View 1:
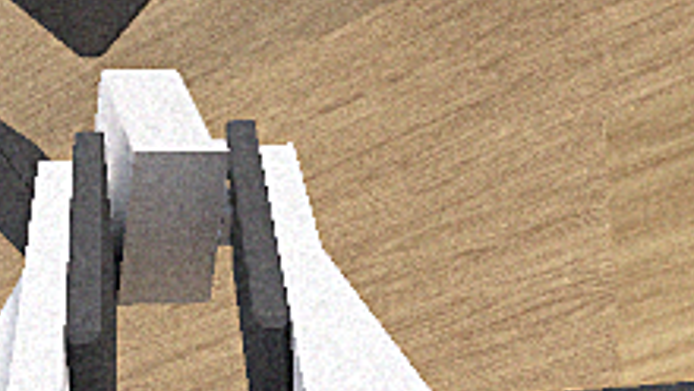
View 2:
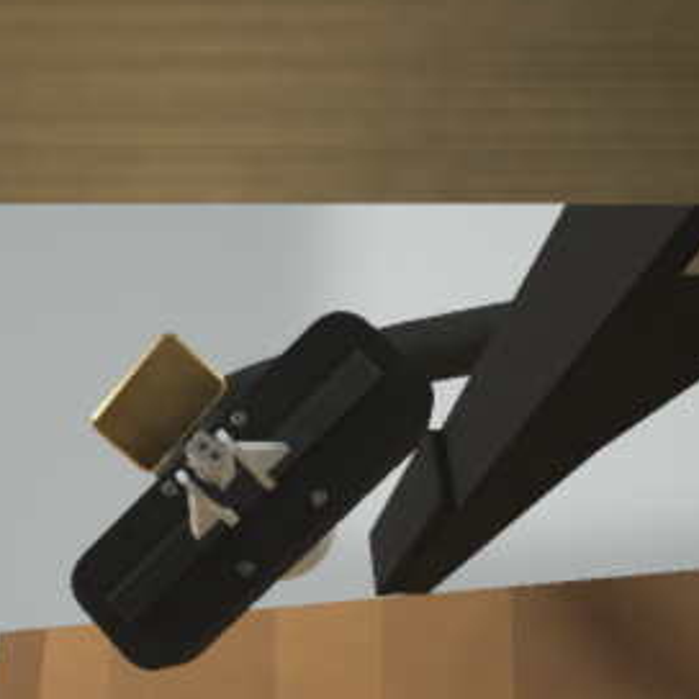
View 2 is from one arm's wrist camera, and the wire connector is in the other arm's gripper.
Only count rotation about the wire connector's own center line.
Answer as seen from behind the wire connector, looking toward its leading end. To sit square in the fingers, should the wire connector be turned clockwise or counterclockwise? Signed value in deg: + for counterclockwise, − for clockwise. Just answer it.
+10
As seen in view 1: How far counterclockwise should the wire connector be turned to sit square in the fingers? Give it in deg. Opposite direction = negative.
+10
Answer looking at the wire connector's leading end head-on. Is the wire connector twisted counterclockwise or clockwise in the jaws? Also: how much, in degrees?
10 deg counterclockwise
